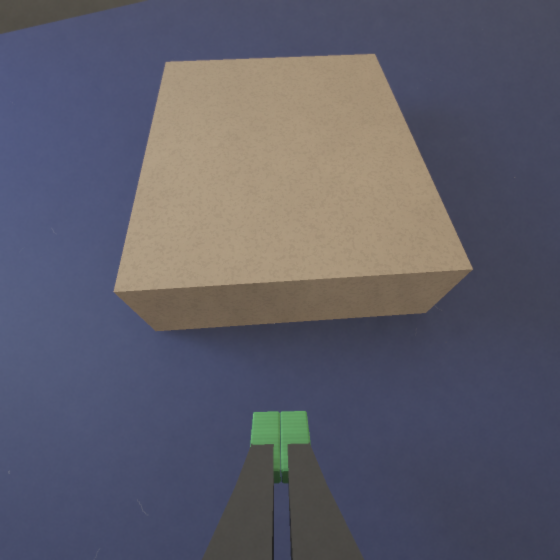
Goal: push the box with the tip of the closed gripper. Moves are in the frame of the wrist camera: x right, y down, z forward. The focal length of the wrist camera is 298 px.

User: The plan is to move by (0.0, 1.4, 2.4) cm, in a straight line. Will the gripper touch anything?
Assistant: No

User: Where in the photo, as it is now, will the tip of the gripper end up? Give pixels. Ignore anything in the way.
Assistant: (280, 422)

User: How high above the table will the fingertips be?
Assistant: 1.5 cm
